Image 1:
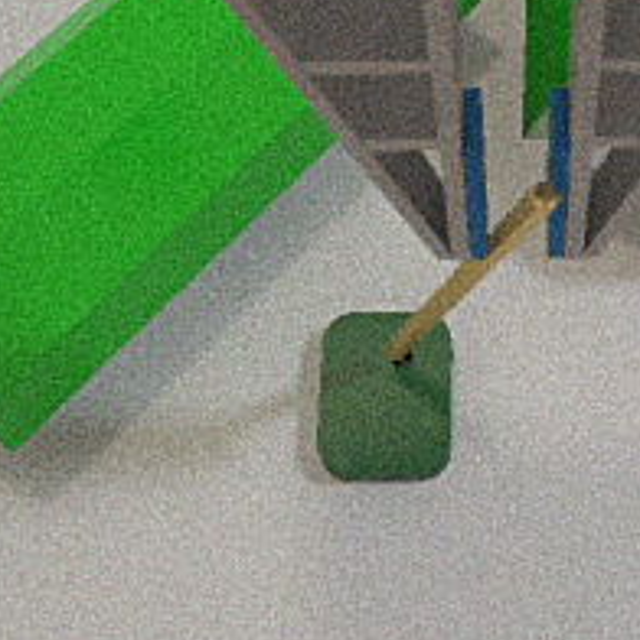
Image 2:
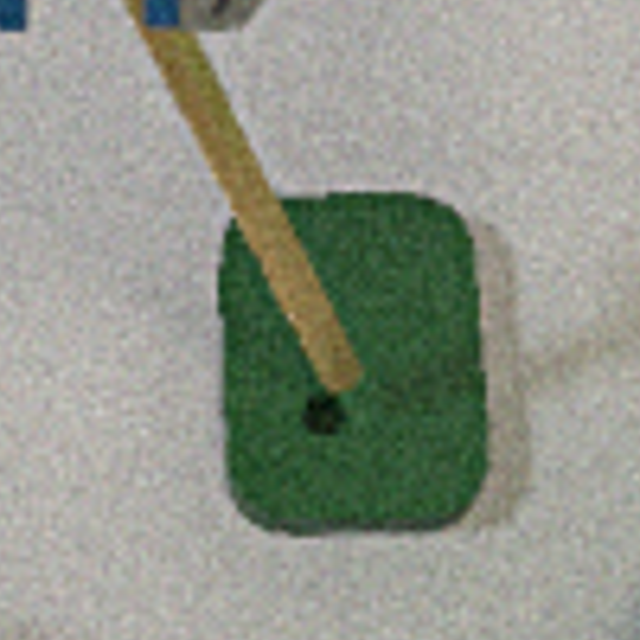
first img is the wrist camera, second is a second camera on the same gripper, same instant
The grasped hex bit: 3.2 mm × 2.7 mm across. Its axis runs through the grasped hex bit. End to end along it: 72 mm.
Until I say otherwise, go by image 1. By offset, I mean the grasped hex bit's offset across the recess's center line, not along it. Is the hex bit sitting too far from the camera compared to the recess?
No
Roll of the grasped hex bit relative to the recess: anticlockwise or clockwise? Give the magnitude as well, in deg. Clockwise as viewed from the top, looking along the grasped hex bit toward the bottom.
Hard to tell from this view: probably between 27° clockwise and 8° anticlockwise. I'd look again from closer, or from another side.
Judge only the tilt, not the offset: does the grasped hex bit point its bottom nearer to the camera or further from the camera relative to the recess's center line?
Further
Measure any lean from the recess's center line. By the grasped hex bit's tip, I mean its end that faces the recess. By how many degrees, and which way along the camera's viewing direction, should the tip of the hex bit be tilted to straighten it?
12° toward the camera
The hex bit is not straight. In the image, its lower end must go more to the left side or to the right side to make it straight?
right
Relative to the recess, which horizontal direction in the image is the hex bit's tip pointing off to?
Left
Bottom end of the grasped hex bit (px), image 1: [393, 351]
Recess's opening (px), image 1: [402, 359]
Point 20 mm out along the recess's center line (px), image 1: [391, 306]
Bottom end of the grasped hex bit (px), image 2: [341, 375]
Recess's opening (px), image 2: [323, 414]
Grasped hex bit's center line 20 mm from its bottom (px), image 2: [273, 242]
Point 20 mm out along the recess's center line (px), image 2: [345, 324]
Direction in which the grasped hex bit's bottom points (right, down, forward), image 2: [0.28, 0.55, 0.79]
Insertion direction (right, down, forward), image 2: [-0.01, 0.45, 0.89]
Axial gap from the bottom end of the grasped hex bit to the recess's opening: 6 mm
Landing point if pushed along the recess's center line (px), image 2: [334, 400]
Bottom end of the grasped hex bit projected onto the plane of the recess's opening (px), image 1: [396, 366]
